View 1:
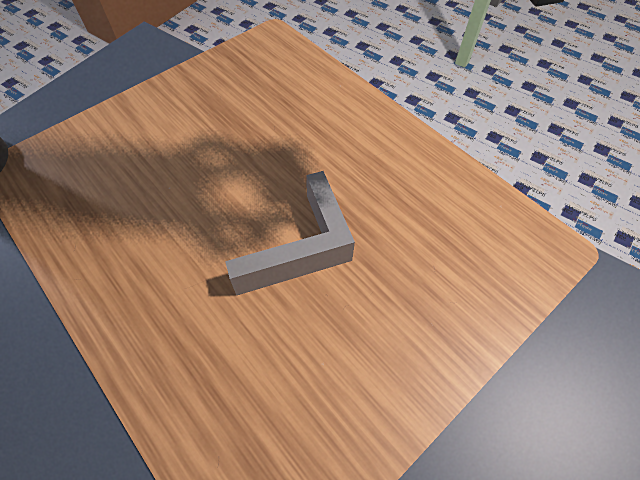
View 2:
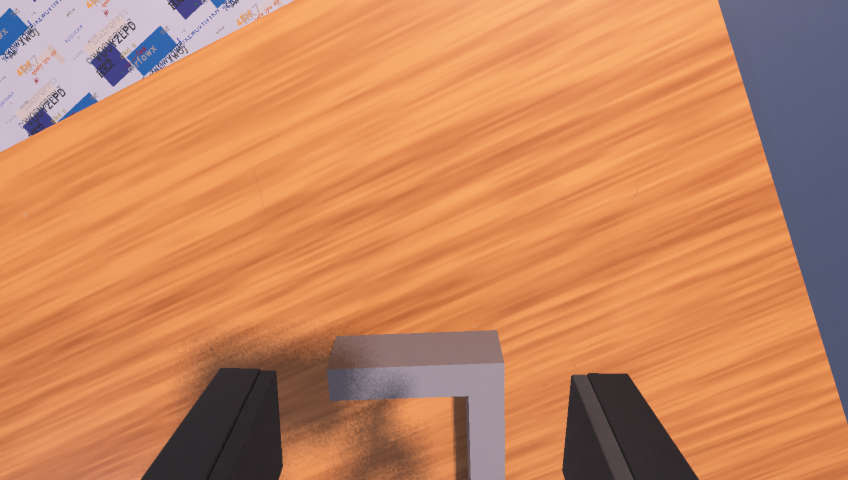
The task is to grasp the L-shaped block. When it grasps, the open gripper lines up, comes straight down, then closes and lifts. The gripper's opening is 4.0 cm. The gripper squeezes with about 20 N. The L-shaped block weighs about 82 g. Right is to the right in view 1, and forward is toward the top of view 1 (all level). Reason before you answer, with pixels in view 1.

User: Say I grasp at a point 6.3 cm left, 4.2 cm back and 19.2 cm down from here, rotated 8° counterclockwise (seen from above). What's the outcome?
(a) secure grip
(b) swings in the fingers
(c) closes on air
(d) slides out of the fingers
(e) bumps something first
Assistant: Open fingertips: (360, 214) and (381, 250)
Their height above the table: 2.1 cm
Way in: clear.
Between the pads: nothing. They close 1.0 cm to the side of it.
Answer: c
